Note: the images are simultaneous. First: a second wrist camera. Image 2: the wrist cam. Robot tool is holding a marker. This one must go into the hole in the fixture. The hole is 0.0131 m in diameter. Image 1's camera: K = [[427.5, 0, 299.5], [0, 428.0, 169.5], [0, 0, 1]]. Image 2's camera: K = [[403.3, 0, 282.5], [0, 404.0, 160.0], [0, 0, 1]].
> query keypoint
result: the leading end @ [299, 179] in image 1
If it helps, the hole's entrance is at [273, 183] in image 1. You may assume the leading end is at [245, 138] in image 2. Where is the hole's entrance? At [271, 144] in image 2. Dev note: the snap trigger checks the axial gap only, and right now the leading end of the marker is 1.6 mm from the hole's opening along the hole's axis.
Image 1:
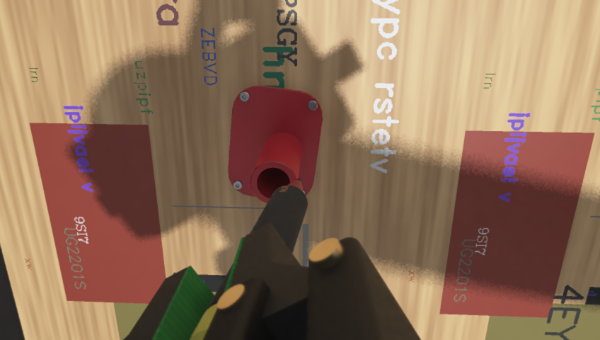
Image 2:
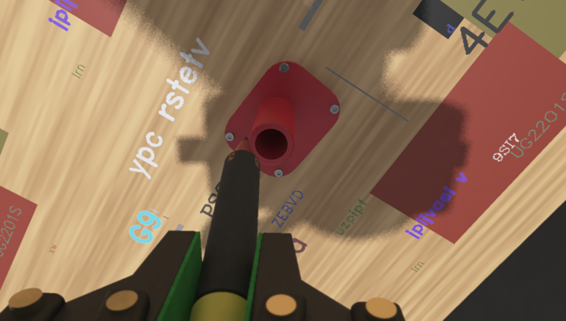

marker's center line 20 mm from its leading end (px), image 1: [290, 198]
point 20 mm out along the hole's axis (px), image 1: [267, 205]
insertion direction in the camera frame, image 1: [0.05, -0.34, 0.94]
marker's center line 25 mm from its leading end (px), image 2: [241, 167]
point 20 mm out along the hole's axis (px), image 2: [267, 163]
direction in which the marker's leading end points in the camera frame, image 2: [-0.03, -0.45, 0.89]
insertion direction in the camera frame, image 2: [0.03, -0.38, 0.93]
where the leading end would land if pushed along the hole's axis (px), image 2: [246, 136]
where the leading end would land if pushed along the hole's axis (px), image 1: [299, 178]
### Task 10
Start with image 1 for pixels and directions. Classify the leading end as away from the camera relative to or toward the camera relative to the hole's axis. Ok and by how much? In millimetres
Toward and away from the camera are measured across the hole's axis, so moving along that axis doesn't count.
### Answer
toward, 4 mm
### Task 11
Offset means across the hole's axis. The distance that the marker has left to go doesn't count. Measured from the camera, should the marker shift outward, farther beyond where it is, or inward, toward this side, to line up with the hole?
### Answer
Outward
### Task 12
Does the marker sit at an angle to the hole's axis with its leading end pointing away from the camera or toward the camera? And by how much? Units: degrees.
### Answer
away, 1°
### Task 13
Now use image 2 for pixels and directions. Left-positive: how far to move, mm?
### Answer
-10 mm
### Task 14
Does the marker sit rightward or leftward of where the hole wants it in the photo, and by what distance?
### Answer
Leftward, 10 mm
